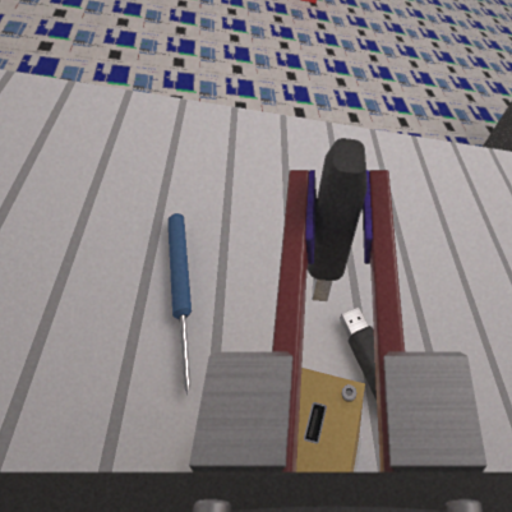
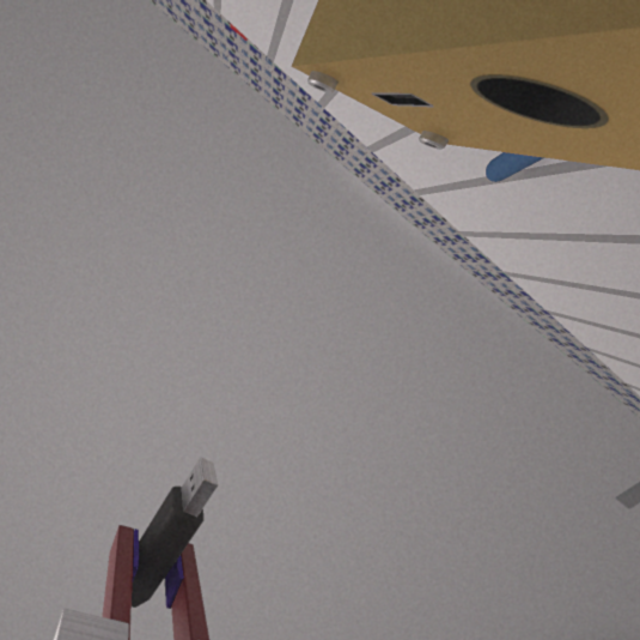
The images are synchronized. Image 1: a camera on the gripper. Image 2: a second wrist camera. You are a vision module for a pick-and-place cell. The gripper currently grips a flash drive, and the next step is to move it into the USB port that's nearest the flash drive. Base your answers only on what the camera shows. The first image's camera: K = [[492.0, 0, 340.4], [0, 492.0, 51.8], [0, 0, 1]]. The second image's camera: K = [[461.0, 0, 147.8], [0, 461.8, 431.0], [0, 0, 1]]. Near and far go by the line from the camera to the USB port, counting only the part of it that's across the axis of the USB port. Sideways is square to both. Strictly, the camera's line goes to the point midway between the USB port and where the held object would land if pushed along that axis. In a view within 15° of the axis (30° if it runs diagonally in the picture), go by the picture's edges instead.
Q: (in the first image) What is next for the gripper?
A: Tilt the flash drive's tail end 7 degrees to the left and 6 degrees further from the camera, pivoting on its tip. Twist it 13 degrees clockwise, as seen from its tail end. Shift the flash drive 0.0049 m further from the camera. Then push it straight in.
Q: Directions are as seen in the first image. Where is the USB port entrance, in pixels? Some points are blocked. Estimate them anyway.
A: [315, 422]
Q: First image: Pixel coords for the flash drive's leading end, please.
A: [320, 281]
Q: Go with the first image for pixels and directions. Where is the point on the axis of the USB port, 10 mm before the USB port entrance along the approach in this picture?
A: [315, 408]
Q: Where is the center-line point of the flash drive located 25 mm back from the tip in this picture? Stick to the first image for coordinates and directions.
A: [332, 227]
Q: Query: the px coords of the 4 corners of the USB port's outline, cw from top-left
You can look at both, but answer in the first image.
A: [313, 403], [325, 406], [317, 442], [305, 438]
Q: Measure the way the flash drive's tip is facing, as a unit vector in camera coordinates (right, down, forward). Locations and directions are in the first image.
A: [-0.15, 0.82, 0.56]
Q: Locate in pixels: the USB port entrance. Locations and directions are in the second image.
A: [401, 99]
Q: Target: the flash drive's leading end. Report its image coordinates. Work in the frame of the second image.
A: [209, 470]
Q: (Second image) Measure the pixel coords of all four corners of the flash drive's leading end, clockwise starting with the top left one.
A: [200, 456], [214, 462], [218, 485], [204, 478]
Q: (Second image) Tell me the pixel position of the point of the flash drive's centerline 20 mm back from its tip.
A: [175, 522]
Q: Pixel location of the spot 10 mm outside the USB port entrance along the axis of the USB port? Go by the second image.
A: [370, 158]
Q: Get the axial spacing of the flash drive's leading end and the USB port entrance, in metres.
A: 0.0887
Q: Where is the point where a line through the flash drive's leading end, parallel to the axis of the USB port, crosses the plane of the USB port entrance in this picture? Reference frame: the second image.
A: [409, 96]
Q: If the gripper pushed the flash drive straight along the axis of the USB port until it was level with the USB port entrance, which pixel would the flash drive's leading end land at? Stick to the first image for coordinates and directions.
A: [316, 437]
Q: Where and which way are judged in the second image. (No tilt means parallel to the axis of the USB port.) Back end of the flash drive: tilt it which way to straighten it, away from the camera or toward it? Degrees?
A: Away from the camera, 8°
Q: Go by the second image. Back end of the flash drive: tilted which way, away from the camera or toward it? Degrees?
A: Toward the camera, 8°
